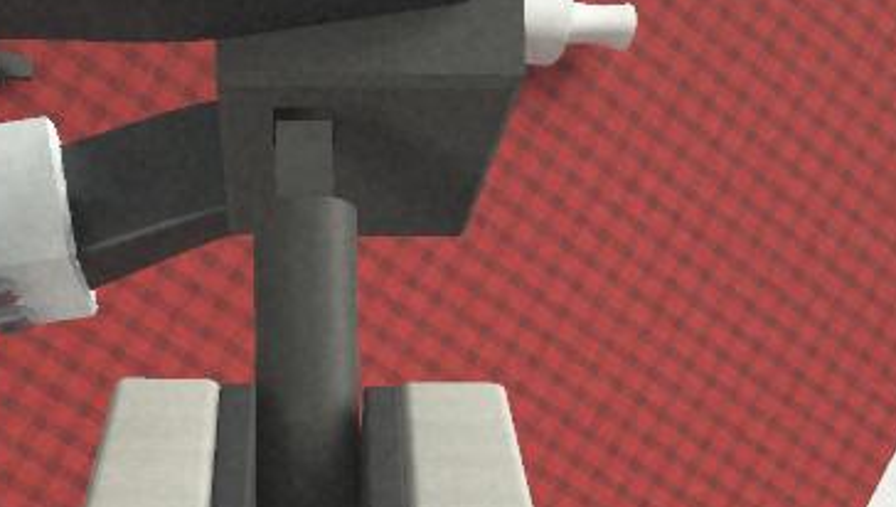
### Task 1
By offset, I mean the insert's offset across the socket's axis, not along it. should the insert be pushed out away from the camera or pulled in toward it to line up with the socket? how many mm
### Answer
pushed out away from the camera, 4.7 mm
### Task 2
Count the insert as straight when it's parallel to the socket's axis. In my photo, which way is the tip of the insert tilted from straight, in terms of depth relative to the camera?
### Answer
Toward the camera
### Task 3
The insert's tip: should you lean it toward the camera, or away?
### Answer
away
